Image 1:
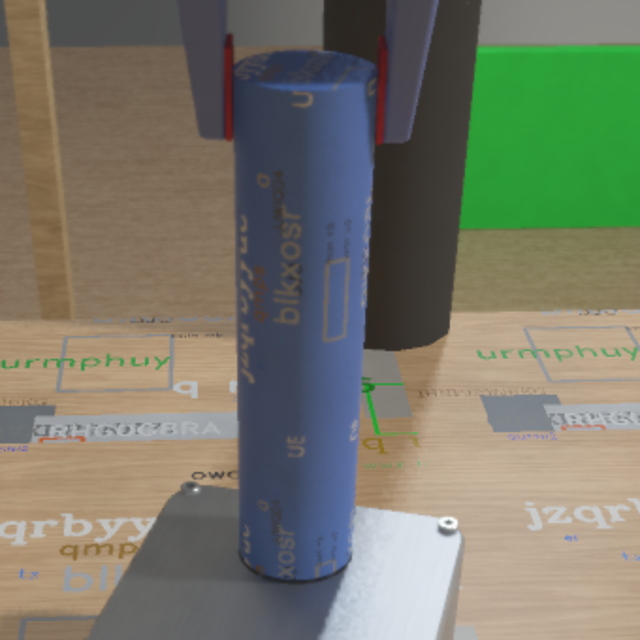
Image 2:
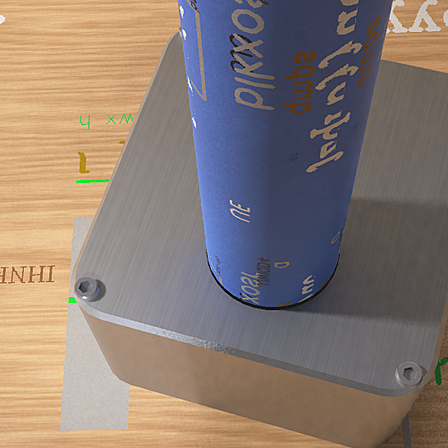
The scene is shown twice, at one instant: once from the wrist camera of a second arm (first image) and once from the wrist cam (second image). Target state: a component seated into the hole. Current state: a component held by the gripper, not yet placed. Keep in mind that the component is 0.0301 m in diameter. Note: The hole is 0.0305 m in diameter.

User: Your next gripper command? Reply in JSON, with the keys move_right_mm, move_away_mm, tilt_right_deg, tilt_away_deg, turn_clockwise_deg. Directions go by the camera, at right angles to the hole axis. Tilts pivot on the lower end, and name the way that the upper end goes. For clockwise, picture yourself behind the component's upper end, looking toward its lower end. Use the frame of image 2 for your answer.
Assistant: {"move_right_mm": 0.0, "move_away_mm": 0.0, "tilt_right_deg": 0, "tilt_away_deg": 0, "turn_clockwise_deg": 0}
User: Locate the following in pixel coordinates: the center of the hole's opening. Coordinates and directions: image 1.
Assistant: (295, 550)
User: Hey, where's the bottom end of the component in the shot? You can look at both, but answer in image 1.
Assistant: (295, 546)
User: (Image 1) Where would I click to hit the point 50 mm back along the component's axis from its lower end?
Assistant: (299, 373)
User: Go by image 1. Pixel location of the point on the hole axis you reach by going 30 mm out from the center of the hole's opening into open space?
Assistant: (297, 451)
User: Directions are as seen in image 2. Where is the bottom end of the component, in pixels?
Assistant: (272, 246)
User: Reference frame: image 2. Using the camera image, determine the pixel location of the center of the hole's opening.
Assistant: (272, 249)
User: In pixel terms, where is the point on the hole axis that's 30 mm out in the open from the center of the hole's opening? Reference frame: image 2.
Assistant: (276, 177)
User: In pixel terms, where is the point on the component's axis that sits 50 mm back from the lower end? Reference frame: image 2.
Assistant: (279, 109)
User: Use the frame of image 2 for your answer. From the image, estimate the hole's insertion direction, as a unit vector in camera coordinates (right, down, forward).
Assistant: [0.04, 0.38, 0.92]
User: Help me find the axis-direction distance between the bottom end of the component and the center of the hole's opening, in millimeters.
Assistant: 1.3 mm
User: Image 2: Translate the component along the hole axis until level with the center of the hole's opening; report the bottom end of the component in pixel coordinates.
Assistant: (272, 249)
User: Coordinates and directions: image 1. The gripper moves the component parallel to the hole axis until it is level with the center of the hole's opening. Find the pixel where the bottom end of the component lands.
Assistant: (295, 550)
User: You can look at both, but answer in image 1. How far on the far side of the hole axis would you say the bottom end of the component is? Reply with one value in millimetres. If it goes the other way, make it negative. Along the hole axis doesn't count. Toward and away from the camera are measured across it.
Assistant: 0.0
